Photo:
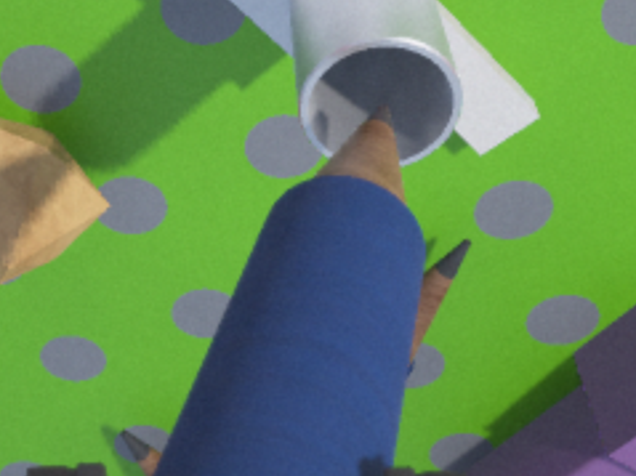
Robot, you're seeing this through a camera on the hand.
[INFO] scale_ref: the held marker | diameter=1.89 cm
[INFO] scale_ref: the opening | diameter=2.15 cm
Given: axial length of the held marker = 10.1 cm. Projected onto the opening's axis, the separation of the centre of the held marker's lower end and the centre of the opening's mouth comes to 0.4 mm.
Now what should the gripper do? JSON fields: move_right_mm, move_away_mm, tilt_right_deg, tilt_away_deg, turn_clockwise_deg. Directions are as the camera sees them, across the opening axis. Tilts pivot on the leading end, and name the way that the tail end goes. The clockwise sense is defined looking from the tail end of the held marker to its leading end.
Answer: {"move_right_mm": -0.4, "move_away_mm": -0.2, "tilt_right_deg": 11, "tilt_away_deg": 14, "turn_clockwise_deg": 0}
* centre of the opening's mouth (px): [380, 108]
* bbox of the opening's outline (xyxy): [307, 46, 453, 164]
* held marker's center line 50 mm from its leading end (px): [330, 287]
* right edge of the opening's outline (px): [453, 93]
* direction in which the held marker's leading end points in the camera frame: [0.29, -0.41, 0.86]
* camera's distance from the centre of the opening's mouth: 16.3 cm
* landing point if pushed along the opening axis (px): [382, 108]
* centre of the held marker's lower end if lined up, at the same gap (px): [380, 109]
